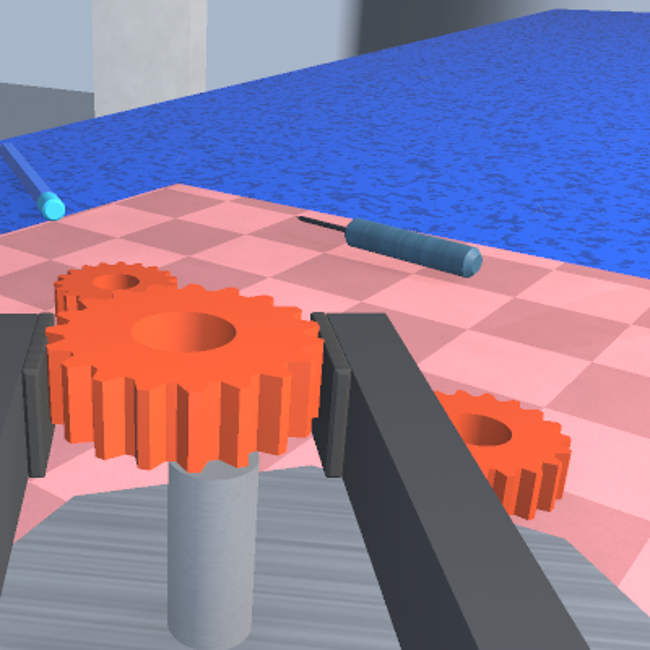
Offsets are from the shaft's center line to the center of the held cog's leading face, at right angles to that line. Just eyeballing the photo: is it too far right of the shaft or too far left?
It's too far left.
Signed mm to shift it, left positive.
-4.3 mm
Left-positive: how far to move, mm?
-4.3 mm
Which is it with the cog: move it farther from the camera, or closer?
Move it farther from the camera, 5.6 mm.
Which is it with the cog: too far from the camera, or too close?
Too close to the camera, 5.6 mm.
